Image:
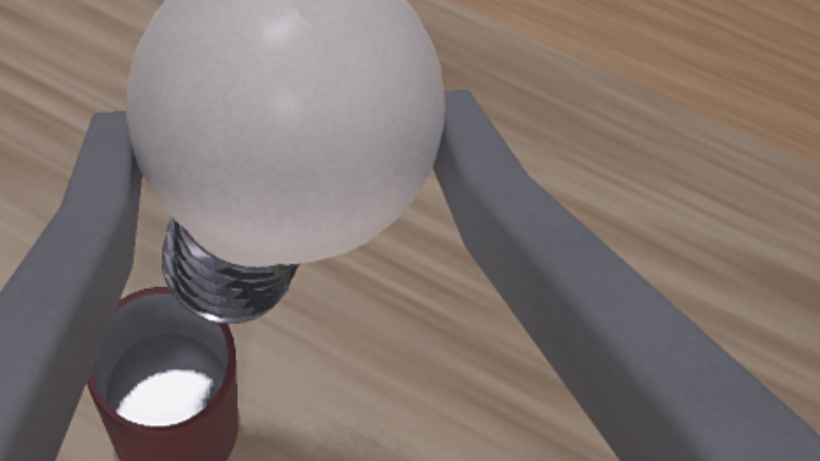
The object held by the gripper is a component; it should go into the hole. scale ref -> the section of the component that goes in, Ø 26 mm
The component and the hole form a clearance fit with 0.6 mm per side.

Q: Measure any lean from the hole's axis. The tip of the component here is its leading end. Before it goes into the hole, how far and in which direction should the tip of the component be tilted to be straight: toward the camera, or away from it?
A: 3° away from the camera
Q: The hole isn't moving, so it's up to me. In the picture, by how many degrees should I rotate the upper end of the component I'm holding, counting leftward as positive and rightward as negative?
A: 11°
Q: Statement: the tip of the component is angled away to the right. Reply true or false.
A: false
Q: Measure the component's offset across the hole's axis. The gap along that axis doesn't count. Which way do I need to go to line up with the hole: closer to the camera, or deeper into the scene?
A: Closer to the camera.
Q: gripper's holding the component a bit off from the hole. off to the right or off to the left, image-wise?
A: to the right
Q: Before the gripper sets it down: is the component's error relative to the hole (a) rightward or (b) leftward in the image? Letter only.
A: a
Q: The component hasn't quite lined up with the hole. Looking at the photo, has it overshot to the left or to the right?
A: It has overshot to the right.
